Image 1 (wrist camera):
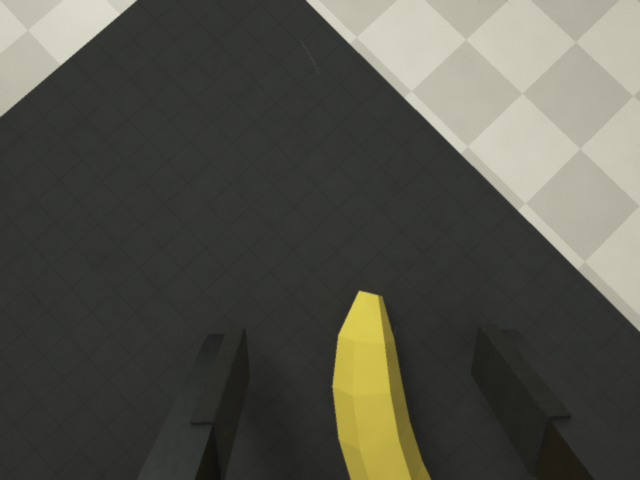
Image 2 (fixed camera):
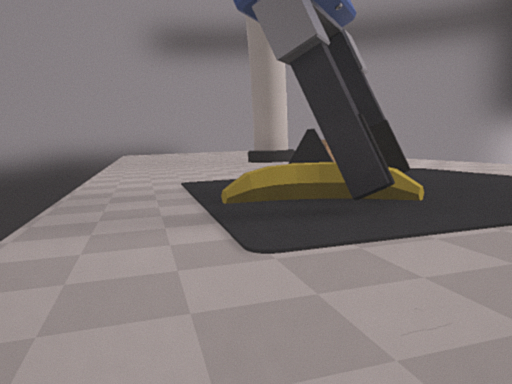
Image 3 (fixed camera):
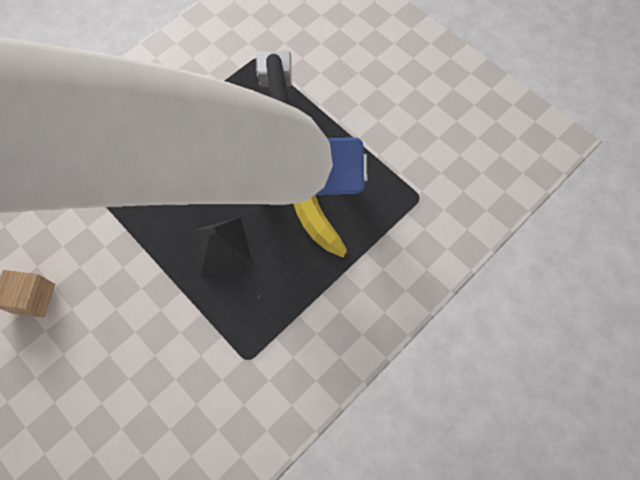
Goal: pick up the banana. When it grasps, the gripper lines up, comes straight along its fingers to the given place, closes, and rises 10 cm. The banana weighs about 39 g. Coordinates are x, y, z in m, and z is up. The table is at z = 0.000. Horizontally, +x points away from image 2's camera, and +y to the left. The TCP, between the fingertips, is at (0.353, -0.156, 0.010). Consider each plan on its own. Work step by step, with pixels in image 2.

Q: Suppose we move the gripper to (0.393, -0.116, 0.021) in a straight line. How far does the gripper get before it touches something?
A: Path of the gripper's tip: (387, 182) to (314, 163)
Height above the table: 0.010 m to 0.021 m
After 0.049 m, a finger hits the banana at (290, 177).
Answer: About 0.049 m

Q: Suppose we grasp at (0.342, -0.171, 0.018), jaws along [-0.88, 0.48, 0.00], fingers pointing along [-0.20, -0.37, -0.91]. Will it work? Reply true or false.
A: Open fingertips: (409, 177) and (425, 165)
Their height above the table: 0.018 m
Way in: clear.
The fingers overlap it by 0.002 m from their tips.
They meet a corner or a slope.
That's too steep for friction to hold.
Answer: false

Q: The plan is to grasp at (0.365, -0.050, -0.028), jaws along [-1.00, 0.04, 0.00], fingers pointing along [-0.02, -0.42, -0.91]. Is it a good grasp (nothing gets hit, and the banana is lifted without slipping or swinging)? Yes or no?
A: Open fingertips: (217, 259) and (232, 227)
Their height above the table: -0.028 m
Way in: a finger hits the table at (199, 193).
Answer: No

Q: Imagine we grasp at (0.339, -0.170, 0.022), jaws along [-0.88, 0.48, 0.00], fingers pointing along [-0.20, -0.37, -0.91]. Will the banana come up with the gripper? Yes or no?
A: Open fingertips: (410, 169) and (426, 159)
Their height above the table: 0.022 m
Way in: clear.
Between the pads: nothing. They close 0.004 m to the side of it.
Answer: No

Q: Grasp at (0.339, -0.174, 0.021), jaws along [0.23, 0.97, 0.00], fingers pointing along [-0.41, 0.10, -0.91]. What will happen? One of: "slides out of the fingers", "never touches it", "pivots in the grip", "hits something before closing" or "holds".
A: Open fingertips: (354, 167) and (503, 164)
Their height above the table: 0.021 m
Way in: a finger hits the banana at (345, 163).
Answer: hits something before closing

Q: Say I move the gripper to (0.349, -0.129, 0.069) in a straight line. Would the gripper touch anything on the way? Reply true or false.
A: Path of the gripper's tip: (387, 182) to (345, 87)
Height above the table: 0.010 m to 0.069 m
Nothing is in the way.
Answer: false

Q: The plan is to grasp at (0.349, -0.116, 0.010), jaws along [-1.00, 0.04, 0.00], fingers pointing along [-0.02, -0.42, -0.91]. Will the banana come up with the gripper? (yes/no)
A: Open fingertips: (337, 193) and (318, 178)
Their height above the table: 0.010 m
Way in: clear.
The fingers overlap it by 0.018 m from their tips.
Width at the pads: 0.026 m
Once gripped, the pads press on it about 10° from head-on.
Weight: about 39 g
Center of mass: (318, 182)
The pads can hold that.
Answer: yes

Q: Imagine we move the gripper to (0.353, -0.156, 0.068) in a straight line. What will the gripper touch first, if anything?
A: Path of the gripper's tip: (387, 182) to (388, 88)
Height above the table: 0.010 m to 0.068 m
Nothing is in the way.
Answer: Nothing
